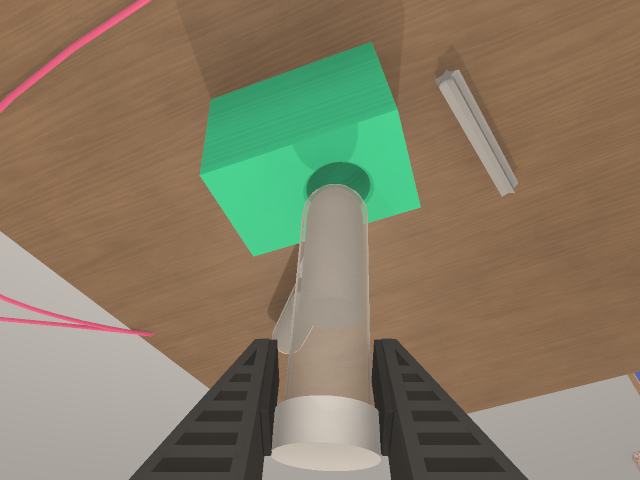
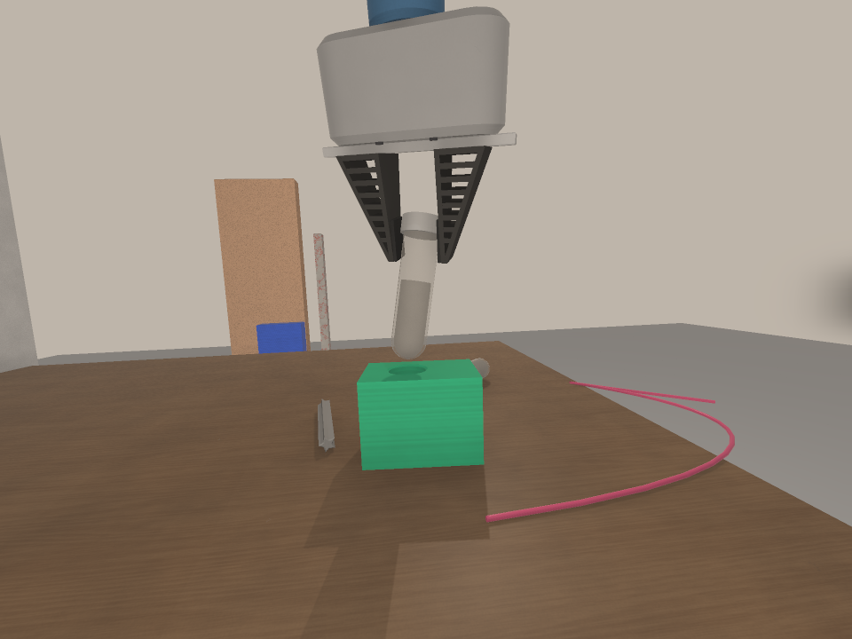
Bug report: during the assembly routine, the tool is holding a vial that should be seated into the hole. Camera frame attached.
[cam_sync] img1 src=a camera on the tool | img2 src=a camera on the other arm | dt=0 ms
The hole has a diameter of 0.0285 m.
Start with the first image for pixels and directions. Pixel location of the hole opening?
(338, 190)
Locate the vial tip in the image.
(335, 193)
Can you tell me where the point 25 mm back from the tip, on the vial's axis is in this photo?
(334, 240)
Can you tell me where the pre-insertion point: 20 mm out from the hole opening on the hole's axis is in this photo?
(344, 221)
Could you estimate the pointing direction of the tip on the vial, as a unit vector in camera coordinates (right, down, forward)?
[0.05, -0.79, 0.62]
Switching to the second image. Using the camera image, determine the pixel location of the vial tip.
(406, 358)
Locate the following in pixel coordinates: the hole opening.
(407, 369)
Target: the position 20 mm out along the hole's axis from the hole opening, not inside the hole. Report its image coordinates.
(406, 343)
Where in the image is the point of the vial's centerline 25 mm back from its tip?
(410, 325)
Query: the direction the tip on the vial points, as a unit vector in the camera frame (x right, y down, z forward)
[-0.12, 0.99, 0.04]
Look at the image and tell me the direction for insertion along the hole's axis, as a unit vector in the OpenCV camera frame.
[0.04, 0.99, 0.11]
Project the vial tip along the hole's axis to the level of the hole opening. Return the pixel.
(407, 371)
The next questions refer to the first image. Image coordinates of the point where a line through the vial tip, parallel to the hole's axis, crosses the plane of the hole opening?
(333, 178)
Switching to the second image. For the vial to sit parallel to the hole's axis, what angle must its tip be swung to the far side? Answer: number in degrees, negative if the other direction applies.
+3
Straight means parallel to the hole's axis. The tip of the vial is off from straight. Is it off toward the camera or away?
toward
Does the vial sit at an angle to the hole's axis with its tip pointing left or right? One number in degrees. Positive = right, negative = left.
-9
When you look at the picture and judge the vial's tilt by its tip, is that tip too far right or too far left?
The tip is too far left.
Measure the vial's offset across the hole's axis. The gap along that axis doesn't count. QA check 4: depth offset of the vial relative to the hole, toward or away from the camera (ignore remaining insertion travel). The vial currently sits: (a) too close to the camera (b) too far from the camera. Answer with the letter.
a
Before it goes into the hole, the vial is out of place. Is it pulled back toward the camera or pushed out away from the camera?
Pulled back
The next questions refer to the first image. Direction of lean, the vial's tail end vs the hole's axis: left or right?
Left
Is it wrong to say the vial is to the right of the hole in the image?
Yes
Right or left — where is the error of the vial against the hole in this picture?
Left
